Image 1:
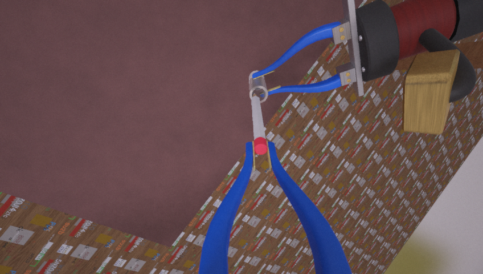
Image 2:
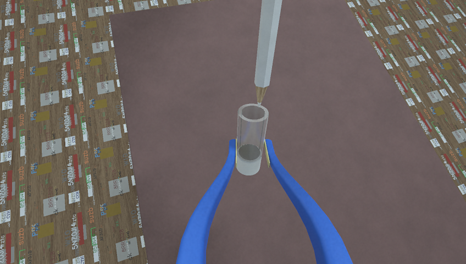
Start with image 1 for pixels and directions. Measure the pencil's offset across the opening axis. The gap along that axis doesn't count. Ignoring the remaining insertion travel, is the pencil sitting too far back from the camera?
No.
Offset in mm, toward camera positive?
3.0 mm
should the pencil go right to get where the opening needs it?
yes
